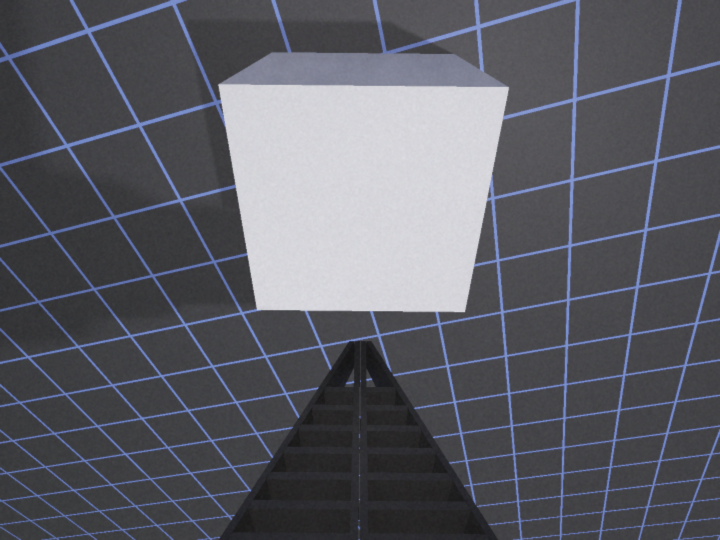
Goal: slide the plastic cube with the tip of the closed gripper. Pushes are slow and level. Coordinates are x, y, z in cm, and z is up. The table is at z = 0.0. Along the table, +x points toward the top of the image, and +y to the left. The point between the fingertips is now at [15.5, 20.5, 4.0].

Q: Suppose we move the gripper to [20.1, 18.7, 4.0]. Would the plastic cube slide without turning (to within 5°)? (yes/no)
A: no

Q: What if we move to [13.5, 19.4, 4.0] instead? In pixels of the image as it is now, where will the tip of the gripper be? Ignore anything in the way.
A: [393, 399]

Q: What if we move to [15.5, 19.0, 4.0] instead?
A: [409, 354]
